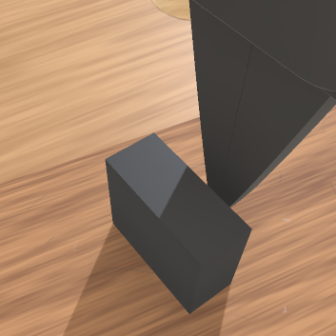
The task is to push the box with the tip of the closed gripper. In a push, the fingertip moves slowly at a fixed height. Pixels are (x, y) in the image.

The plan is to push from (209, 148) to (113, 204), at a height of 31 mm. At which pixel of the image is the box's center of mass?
(172, 225)

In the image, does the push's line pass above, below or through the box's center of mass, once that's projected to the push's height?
Above it

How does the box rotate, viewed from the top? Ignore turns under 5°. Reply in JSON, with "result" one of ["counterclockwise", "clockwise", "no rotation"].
{"result": "counterclockwise"}
